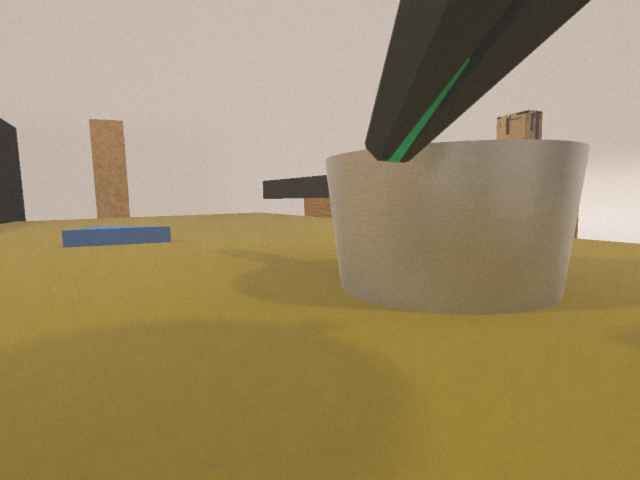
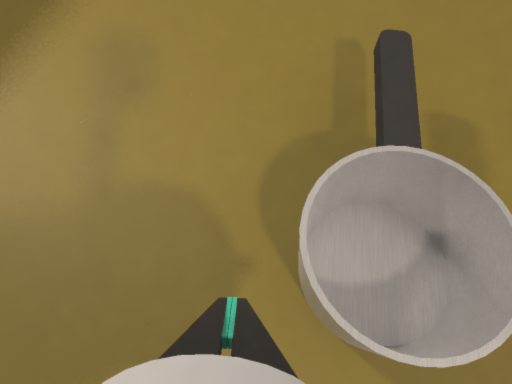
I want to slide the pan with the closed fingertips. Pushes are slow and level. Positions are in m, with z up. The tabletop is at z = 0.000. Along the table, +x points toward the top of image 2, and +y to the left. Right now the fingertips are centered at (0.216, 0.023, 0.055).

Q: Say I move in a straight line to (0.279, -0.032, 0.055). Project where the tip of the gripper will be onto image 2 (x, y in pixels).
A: (332, 186)

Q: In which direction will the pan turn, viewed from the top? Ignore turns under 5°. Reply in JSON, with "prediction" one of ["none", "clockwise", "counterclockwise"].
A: {"prediction": "clockwise"}

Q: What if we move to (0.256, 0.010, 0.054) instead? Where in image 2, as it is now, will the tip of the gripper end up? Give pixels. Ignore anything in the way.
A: (257, 226)

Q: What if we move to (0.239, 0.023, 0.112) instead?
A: (227, 215)

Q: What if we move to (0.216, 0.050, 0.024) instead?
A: (187, 310)

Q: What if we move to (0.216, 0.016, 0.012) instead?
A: (247, 312)

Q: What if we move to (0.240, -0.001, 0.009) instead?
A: (274, 274)

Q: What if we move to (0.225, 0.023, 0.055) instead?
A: (232, 285)

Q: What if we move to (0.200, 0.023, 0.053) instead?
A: (231, 337)
